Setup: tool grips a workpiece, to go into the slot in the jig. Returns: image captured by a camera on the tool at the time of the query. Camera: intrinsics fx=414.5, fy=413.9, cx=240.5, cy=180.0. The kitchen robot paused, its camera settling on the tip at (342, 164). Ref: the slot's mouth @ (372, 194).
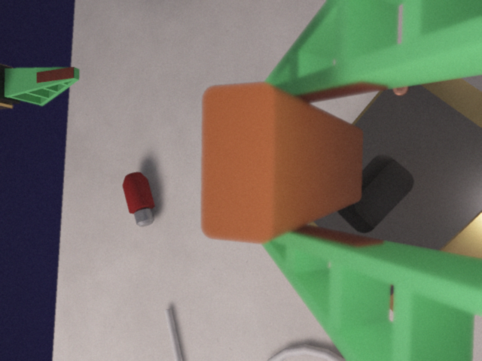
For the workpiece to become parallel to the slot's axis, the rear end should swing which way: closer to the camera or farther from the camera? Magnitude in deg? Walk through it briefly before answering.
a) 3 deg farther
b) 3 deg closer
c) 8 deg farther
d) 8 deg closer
Tip at (342, 164)
50 mm back along its center line: (301, 164)
If it were straight, that would be at (278, 149)
The difference has a component of 24.0 px closer to the camera
At about 3.52 px/mm, that's 24.0 / 3.52 = 6.8 mm
Its rear end leans asin(6.8 / 50) = 8° that way, so its tip points farther from the camera
=> c
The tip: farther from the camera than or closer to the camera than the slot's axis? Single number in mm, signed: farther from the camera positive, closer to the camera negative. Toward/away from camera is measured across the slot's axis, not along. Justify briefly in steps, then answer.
Tip at (342, 164), slot at (372, 194)
Gap along the axis ≈ 37.7 mm
Pushed straight in, it lands at (371, 171)
Its miss has a component of 5.3 px farther from the camera
Scale that way ≈ 2.32 px/mm
Offset = 5.3 / 2.32 = 2.3 mm
=> 2.3
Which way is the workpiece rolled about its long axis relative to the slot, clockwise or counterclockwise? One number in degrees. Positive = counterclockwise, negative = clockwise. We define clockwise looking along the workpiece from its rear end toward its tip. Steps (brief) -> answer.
Across its tip, its midline runs from (341, 201) to (343, 127)
Matched to the slot, that would run from (318, 192) to (368, 135)
So it's rolled about 40° counterclockwise
=> 40
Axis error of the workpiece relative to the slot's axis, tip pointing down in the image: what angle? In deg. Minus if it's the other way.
-3
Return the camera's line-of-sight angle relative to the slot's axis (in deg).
15
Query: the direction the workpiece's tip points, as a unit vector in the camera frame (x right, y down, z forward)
[0.43, -0.03, 0.90]
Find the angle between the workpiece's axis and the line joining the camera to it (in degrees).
12
